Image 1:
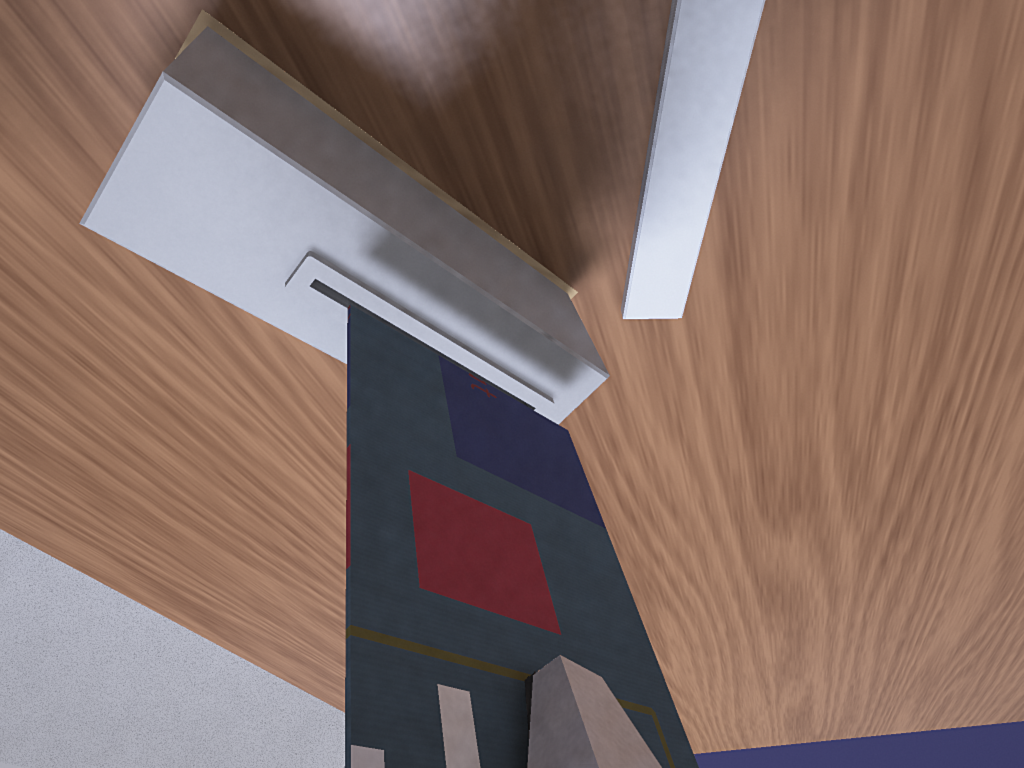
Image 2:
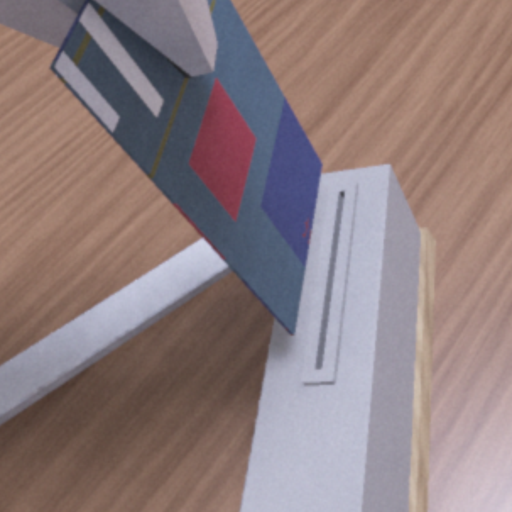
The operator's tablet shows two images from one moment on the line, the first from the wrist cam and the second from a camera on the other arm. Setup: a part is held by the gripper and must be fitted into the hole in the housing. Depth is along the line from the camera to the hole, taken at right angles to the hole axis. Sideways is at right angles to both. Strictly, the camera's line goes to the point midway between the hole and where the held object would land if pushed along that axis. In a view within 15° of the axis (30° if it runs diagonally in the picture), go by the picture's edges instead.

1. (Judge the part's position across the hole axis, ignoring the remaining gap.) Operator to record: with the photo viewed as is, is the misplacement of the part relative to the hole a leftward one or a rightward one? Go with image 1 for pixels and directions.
Rightward
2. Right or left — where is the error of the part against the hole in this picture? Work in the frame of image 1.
Right
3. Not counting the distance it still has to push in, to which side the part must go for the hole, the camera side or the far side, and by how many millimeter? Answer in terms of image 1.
To the camera side, 1 mm.
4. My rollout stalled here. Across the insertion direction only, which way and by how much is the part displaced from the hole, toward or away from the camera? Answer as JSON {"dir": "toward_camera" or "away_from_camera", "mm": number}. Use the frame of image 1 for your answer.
{"dir": "away_from_camera", "mm": 1}
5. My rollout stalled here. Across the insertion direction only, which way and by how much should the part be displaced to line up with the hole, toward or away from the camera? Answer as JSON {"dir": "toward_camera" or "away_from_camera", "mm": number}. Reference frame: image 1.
{"dir": "toward_camera", "mm": 1}
